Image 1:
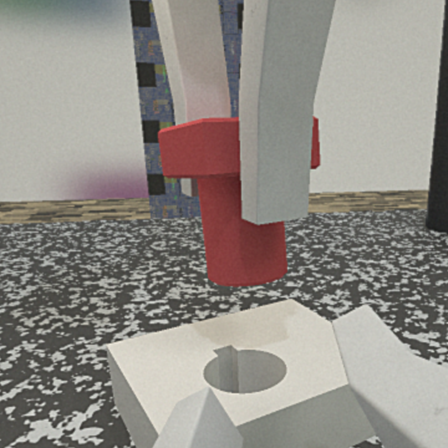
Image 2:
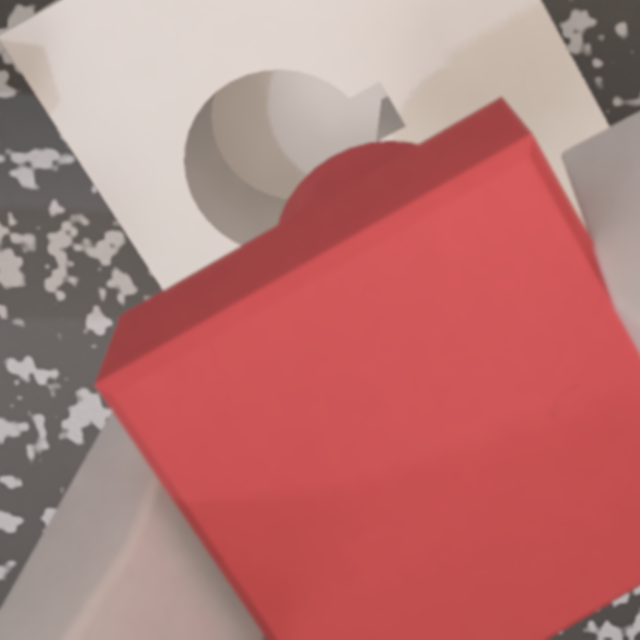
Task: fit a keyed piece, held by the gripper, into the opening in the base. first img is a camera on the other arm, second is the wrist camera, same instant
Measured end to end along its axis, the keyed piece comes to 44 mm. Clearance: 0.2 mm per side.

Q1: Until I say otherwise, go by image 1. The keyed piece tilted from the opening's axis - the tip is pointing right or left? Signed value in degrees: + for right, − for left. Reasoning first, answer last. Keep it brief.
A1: Tip at [248, 276]
30 mm back along its center line: [239, 174]
If it were straight, that would be at [245, 174]
The difference has a component of 6.2 px left
At about 3.6 px/mm, that's 6.2 / 3.6 = 1.7 mm
Its tail end leans asin(1.7 / 30) = 3° that way, so its tip points right
Answer: 3
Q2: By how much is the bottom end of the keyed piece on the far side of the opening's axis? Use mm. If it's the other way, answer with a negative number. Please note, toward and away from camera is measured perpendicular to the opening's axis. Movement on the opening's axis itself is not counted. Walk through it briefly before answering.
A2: Image 1: tip at [248, 276], opening at [245, 369]
Image 2: tip at [387, 248], opening at [281, 163]
Let g be the gap along the axis, d the offset away from image 1's camera, and s the offset to the right in image 1
s ≈ 1.8 mm
In image 1 it looks 27.0 mm out along the axis: 0.86 g + 0.51 d = 27.0
In image 2 it looks 13.3 mm across the axis (right is positive): 0.92 d + 0.38 s = 13.3
Solving: g = 23.3 mm, d = 13.7 mm
Answer: 13.7
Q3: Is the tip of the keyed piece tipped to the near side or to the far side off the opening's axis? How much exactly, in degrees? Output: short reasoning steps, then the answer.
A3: If it were straight, the keyed piece would be seen about 70° from end-on
It's seen about 76° from end-on
Its tail end leans 76 - 70 = 6° to the far side, so its tip points to the near side
Answer: 6 degrees to the near side
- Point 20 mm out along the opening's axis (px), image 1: [243, 305]
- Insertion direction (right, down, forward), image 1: [0.00, 0.94, 0.34]
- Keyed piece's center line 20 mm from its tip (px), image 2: [405, 324]
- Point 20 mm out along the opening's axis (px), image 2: [259, 224]
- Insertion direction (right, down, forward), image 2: [0.00, -0.23, 0.97]
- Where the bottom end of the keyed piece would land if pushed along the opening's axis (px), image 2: [393, 173]
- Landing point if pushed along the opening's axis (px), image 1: [250, 346]
